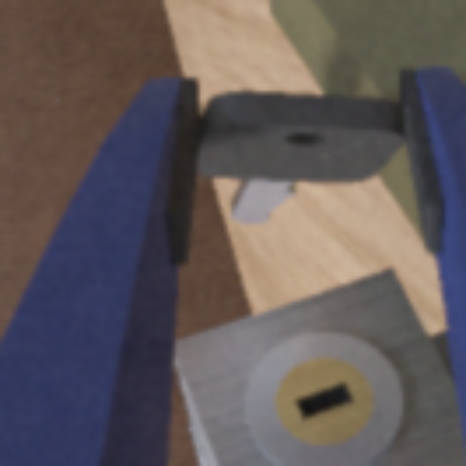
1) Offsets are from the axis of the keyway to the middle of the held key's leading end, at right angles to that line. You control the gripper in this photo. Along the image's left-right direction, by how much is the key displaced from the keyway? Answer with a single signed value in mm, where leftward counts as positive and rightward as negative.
+7.1 mm
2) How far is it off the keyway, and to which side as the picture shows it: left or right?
7.1 mm to the left
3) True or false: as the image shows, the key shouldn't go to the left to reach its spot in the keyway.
True
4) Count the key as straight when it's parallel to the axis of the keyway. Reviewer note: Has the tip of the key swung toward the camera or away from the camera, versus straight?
The tip has swung 21° away from the camera.
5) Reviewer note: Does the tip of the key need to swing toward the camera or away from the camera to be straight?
The tip needs to swing 21° toward the camera.
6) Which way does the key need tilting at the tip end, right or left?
Right
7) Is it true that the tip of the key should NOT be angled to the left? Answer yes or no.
yes
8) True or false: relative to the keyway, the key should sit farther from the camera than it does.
False
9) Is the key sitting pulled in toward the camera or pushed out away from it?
Pushed out away from the camera, 22.0 mm.
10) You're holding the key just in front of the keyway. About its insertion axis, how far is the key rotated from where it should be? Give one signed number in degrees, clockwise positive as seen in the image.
+19°
